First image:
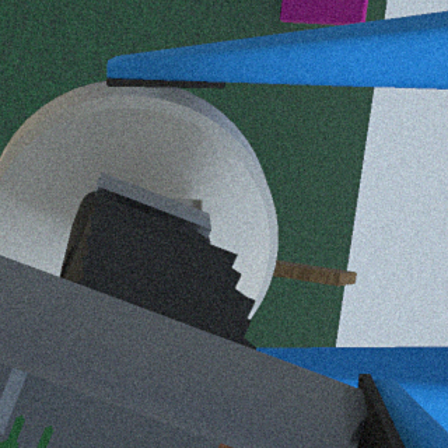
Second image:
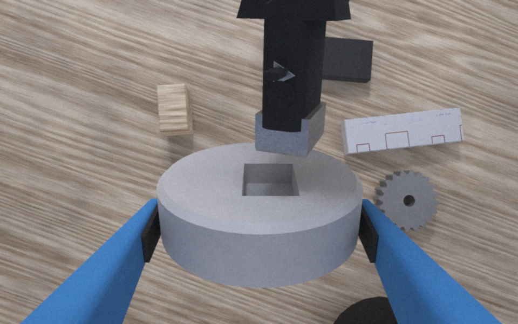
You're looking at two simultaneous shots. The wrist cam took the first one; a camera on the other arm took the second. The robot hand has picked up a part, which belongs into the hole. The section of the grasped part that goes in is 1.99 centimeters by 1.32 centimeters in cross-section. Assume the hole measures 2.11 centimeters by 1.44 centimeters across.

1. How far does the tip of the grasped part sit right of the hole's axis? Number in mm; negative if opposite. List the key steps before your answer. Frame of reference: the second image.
Leading end at (291, 142), hole at (269, 178)
Gap along the axis ≈ 10.1 mm
Pushed straight in, it lands at (290, 177)
Its miss has a component of 20.6 px right
Scale that way ≈ 3.67 px/mm
Offset = 20.6 / 3.67 = 5.6 mm
Final answer: +5.6
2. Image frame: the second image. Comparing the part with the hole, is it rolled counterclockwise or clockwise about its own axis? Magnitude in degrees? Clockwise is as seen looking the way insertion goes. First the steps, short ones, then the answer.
Across its leading end, its midline runs from (268, 139) to (314, 145)
Matched to the hole, that would run from (267, 142) to (315, 143)
So it's rolled about 20° clockwise
Final answer: Clockwise, 20°
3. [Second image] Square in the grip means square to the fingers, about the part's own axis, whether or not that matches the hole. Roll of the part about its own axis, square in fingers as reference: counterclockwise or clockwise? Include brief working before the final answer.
Across its leading end, its midline runs from (268, 139) to (314, 145)
Square in the fingers, that would run from (267, 142) to (315, 143)
So it's rolled about 20° clockwise
Final answer: Clockwise
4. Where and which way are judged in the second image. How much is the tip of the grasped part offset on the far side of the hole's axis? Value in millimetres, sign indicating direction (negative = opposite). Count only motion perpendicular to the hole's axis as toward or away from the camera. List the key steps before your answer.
The second image: leading end at (291, 142), hole at (269, 178)
The first image: leading end at (141, 224), hole at (143, 235)
Let g be the gap along the axis, d the offset away from the second image's camera, and s the offset to the right in the second image
s ≈ 5.6 mm
In the second image it looks 9.5 mm out along the axis: 0.91 g + 0.41 d - 0.01 s = 9.5
In the first image it looks -0.4 mm across the axis (right is positive): -1.0 d + 0.08 s = -0.4
Solving: g = 10.1 mm, d = 0.8 mm
Final answer: +0.8
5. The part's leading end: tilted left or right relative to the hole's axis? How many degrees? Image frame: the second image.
Left, 1°
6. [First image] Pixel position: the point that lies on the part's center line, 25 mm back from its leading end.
(138, 278)
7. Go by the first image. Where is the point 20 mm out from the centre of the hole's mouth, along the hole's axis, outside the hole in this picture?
(143, 276)
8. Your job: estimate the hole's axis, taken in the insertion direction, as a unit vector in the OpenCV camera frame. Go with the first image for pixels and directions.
[0.03, -0.38, 0.93]
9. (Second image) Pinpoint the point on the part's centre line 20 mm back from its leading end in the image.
(295, 65)
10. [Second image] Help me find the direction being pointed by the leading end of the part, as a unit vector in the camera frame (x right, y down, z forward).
[-0.02, 0.93, 0.36]
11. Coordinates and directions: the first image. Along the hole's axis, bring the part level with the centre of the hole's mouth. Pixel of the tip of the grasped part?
(141, 206)
